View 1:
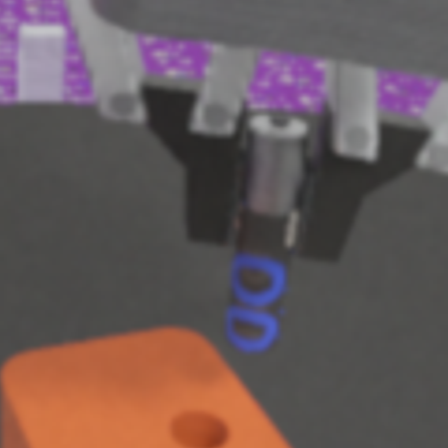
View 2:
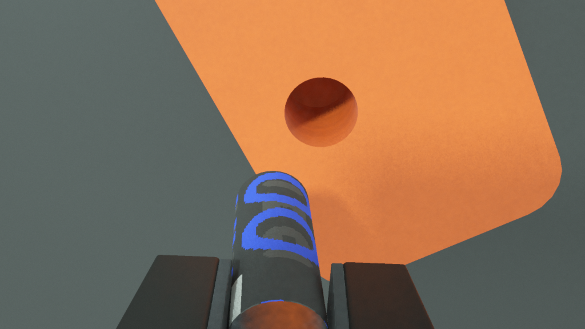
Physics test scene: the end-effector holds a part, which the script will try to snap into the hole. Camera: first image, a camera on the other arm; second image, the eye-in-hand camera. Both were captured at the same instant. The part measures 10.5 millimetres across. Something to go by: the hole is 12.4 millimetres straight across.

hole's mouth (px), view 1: (199, 430)
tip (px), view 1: (251, 339)
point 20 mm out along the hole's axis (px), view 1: (213, 350)
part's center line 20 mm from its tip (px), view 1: (263, 248)
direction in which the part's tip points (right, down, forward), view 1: [-0.05, 0.79, 0.61]
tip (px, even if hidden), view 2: (272, 202)
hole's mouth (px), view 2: (321, 113)
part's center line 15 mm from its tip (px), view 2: (274, 261)
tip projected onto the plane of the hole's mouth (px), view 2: (276, 152)
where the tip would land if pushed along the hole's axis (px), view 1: (236, 411)

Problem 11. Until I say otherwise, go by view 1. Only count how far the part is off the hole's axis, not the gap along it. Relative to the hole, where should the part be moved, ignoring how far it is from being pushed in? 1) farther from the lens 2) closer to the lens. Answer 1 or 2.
2

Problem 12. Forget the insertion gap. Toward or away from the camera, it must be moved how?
Toward the camera

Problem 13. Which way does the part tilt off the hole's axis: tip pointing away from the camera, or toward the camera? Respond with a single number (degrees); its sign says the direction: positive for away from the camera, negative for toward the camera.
-1
